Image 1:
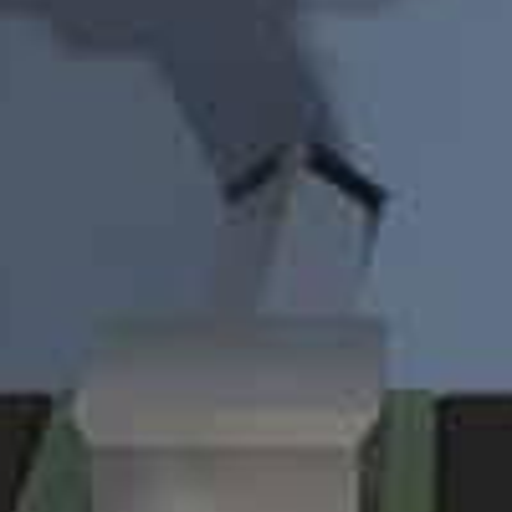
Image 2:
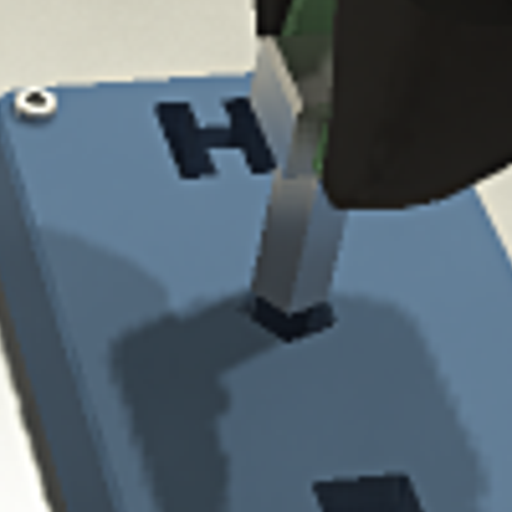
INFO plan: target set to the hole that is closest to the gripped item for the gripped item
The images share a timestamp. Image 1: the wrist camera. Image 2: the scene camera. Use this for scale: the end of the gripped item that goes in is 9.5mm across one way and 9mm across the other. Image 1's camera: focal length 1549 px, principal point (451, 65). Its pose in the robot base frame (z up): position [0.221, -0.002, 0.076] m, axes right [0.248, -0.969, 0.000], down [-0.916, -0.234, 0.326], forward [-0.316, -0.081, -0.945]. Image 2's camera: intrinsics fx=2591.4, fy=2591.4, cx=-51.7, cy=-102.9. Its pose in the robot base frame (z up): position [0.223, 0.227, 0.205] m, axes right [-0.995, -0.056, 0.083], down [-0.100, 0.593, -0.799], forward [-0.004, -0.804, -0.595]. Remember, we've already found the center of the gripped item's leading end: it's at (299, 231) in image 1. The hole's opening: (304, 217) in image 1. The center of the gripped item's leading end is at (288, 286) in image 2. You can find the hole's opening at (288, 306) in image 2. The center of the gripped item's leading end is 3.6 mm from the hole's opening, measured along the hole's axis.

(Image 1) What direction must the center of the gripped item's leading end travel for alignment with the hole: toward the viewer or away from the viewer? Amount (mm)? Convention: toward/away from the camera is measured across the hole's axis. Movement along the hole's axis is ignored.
away, 1 mm

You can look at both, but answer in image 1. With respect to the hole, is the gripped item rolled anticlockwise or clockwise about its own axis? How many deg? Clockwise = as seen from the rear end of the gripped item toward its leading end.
0°

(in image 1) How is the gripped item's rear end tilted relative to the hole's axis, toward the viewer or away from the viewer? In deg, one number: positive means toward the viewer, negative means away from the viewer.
0
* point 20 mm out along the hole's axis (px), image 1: (273, 362)
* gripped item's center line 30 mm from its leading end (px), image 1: (243, 489)
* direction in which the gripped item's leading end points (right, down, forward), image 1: [0.00, -0.32, 0.95]
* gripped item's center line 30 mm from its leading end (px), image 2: (329, 102)
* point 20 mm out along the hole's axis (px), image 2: (315, 187)
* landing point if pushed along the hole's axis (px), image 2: (284, 306)
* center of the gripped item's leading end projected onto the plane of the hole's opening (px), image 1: (304, 209)
